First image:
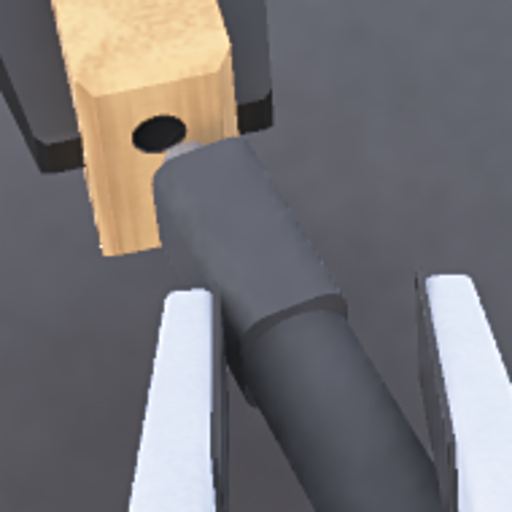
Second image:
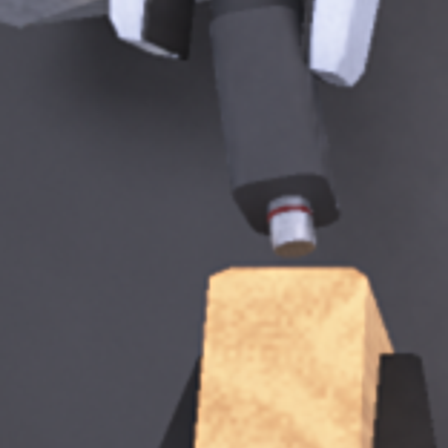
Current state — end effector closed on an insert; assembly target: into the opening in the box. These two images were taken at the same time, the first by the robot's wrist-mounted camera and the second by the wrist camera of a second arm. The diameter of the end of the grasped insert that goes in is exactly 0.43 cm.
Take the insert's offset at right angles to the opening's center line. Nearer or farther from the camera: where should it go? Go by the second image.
farther

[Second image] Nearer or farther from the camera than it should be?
nearer

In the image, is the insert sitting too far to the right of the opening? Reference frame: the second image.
No

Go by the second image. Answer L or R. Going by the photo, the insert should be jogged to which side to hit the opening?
R

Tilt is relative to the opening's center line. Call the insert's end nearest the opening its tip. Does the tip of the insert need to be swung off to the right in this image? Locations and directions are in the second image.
No.
